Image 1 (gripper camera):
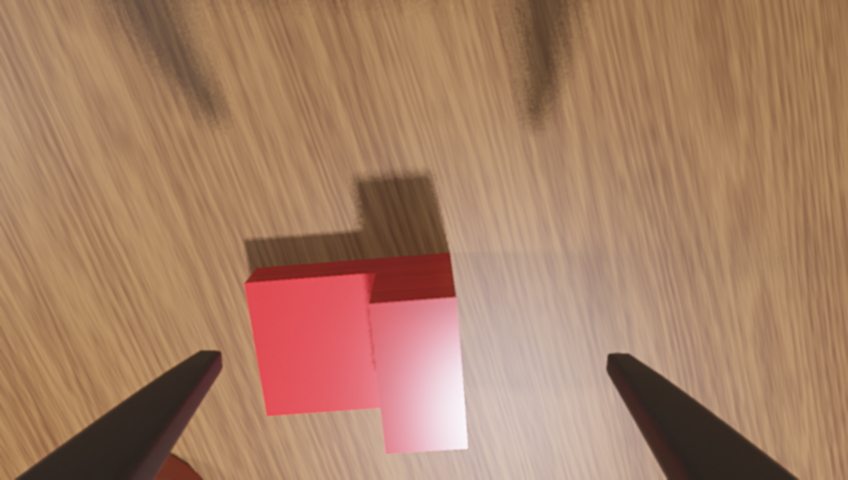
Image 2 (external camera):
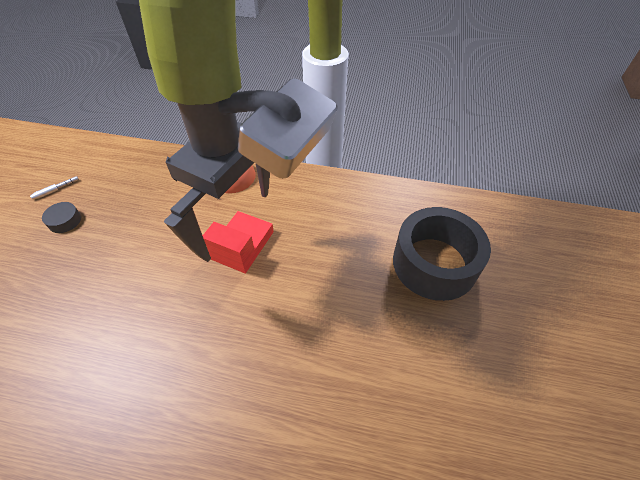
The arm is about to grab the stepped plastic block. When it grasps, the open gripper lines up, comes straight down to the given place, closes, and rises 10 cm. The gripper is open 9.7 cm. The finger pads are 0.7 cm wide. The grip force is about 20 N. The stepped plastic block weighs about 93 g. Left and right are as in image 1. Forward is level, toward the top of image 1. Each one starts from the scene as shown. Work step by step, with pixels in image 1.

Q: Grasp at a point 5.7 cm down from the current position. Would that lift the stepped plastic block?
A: Open fingertips: [273, 282] and [559, 284]
Their height above the table: 2.1 cm
Way in: clear.
The fingers overlap it by 2.4 cm from their tips.
Width at the pads: 2.6 cm
Once gripped, the pads press on it head-on.
Weight: about 93 g
Center of mass: [380, 342], 2.7 cm horizontally from the middle of where it's gripped
The pads can hold that.
Answer: Yes

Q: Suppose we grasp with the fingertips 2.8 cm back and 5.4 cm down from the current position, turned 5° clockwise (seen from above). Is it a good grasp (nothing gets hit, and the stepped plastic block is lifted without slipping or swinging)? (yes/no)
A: Open fingertips: [277, 352] and [555, 375]
Their height above the table: 2.5 cm
Way in: clear.
The fingers overlap it by 2.1 cm from their tips.
Width at the pads: 2.7 cm
Once gripped, the pads press on it about 10° from head-on.
Weight: about 93 g
Center of mass: [380, 342], 1.6 cm horizontally from the middle of where it's gripped
The pads can hold that.
Answer: yes

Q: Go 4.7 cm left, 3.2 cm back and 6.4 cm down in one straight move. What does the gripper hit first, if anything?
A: Path of the gripper's tip: [414, 361] to [289, 358]
Height above the table: 7.8 cm to 1.4 cm
After 6.3 cm, a finger hits the stepped plastic block at [462, 387].
Answer: The stepped plastic block

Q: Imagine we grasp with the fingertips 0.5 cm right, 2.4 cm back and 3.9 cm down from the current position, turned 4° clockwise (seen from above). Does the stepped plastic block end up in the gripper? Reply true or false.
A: Open fingertips: [281, 364] and [582, 383]
Their height above the table: 4.0 cm
Way in: clear.
The fingers overlap it by 0.6 cm from their tips.
Width at the pads: 2.7 cm
Once gripped, the pads press on it about 5° from head-on.
Weight: about 93 g
Center of mass: [380, 342], 1.4 cm horizontally from the middle of where it's gripped
The pads can hold that.
Answer: true

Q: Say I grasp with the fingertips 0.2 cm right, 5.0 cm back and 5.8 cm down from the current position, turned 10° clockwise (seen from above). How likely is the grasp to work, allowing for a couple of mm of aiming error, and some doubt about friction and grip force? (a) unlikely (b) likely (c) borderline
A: Open fingertips: [290, 390] and [554, 432]
Their height above the table: 2.0 cm
Way in: clear.
The fingers overlap it by 2.5 cm from their tips.
They meet a corner or a slope.
That's too steep for friction to hold.
Answer: a
